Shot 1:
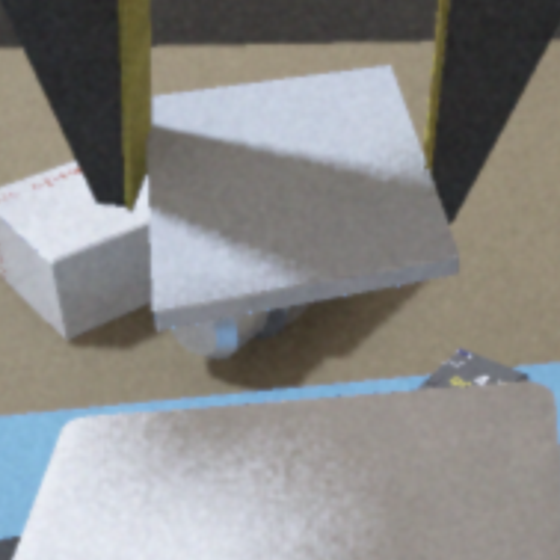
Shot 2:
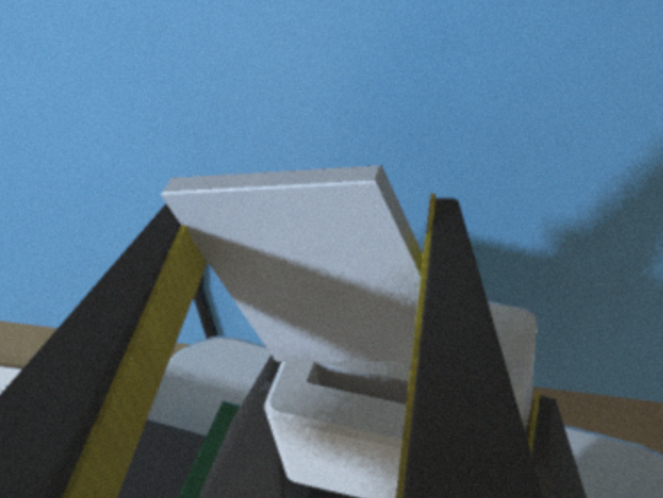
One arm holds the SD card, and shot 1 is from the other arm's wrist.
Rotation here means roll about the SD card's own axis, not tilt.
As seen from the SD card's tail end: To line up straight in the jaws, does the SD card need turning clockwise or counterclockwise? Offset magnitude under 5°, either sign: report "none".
counterclockwise
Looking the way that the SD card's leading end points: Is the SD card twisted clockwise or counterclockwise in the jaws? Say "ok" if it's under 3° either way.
clockwise
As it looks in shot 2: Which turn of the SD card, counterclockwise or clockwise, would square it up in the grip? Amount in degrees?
counterclockwise, 6.6°
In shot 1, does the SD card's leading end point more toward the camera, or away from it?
toward
